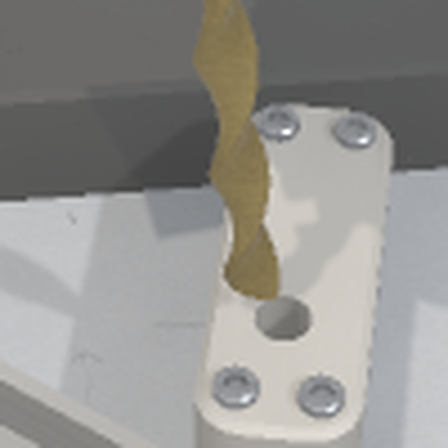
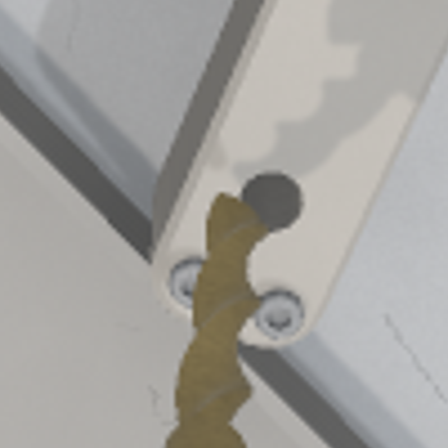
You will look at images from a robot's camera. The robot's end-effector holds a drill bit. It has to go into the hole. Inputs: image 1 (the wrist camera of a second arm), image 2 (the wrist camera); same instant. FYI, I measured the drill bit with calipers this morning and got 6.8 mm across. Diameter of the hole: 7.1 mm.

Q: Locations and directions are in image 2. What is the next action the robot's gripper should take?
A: Swing the drill bit's back end 5° right, pivoting on its leading end. Move the drill bit 4 mm right and 1 mm away from the camera. Then push it straight in.
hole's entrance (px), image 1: (283, 318)
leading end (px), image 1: (252, 287)
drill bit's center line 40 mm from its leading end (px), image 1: (222, 34)
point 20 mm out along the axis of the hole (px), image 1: (287, 204)
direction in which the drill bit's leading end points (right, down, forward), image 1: [0.05, 0.52, 0.85]
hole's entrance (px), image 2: (271, 202)
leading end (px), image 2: (239, 215)
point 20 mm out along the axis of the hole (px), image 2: (281, 281)
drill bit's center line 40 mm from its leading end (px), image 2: (212, 404)
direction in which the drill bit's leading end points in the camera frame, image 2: [0.09, -0.29, 0.95]
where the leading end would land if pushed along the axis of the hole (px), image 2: (237, 194)
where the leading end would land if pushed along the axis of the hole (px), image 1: (252, 318)
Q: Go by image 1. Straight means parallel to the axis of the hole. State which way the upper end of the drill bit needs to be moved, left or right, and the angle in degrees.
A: Right, 5 degrees
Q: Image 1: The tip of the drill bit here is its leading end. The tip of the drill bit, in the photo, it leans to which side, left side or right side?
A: right
